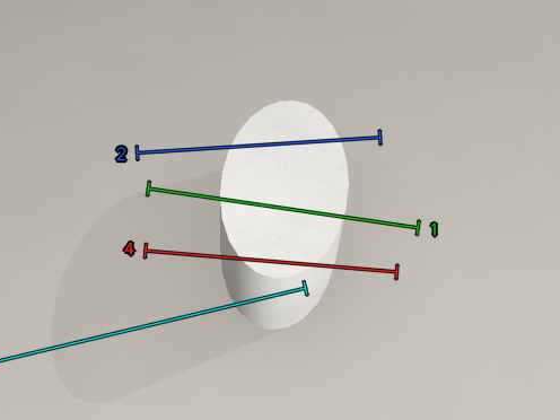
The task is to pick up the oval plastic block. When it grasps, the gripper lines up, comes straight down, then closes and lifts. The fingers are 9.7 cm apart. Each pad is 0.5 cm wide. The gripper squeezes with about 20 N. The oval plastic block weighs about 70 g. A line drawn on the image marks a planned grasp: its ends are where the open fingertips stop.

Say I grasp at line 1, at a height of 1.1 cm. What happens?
It's held firmly, and lifts cleanly.
